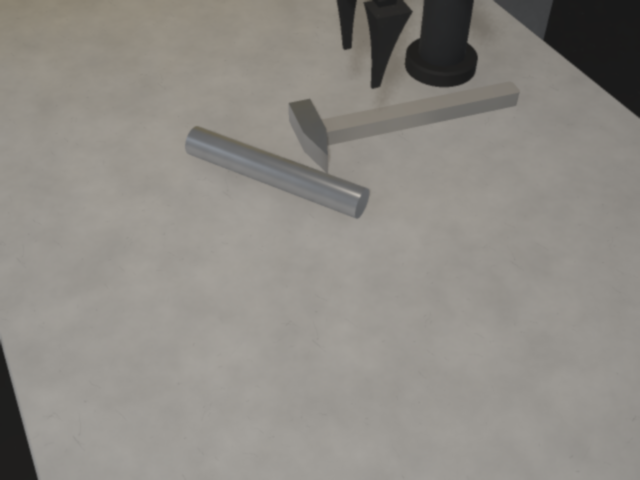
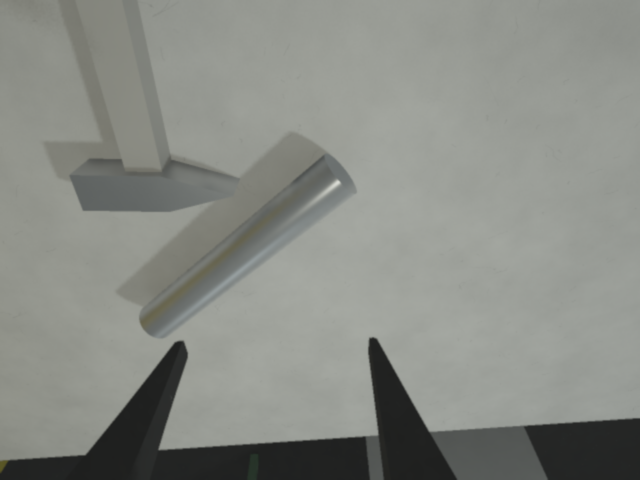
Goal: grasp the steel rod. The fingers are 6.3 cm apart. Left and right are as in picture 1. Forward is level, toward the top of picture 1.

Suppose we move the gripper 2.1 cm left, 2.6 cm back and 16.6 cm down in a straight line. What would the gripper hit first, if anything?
The steel rod
